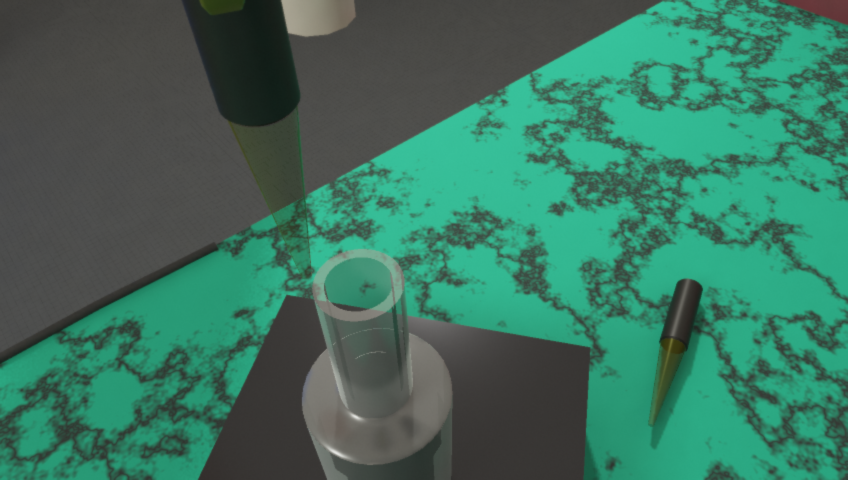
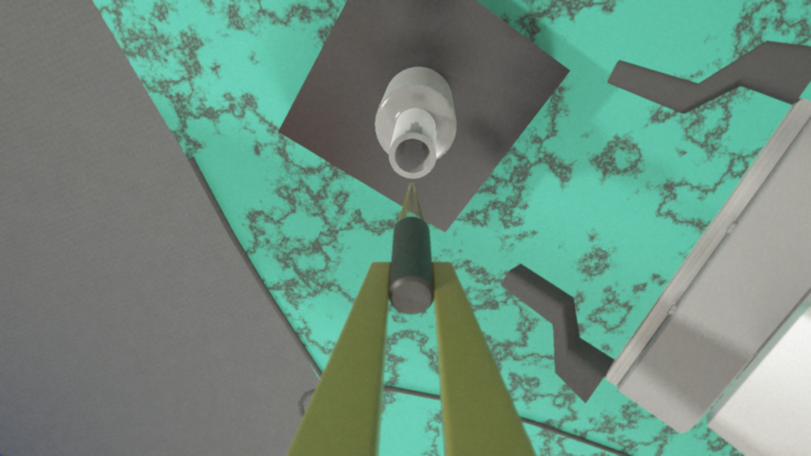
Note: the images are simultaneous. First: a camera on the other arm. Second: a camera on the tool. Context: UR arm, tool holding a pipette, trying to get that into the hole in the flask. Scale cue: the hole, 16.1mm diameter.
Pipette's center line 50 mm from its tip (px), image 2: (411, 237)
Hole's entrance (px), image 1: (358, 283)
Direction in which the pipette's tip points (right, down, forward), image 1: [0.02, 0.65, 0.76]
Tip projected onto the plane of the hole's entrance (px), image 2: (412, 179)
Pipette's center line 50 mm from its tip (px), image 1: (254, 81)
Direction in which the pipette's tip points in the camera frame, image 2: [0.00, -0.45, 0.89]
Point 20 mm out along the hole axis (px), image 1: (347, 223)
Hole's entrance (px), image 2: (412, 156)
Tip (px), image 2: (411, 185)
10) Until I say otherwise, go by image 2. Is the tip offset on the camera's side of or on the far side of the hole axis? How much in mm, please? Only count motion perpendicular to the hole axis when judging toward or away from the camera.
Far side, 11 mm
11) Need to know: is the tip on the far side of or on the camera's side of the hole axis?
Far side
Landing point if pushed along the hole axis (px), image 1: (312, 296)
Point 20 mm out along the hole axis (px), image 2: (410, 171)
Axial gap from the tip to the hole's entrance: 8 mm
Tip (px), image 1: (306, 275)
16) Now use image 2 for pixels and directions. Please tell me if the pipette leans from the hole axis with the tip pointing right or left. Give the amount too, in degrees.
Left, 2°
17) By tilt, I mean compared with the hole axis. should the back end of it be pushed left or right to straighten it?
left
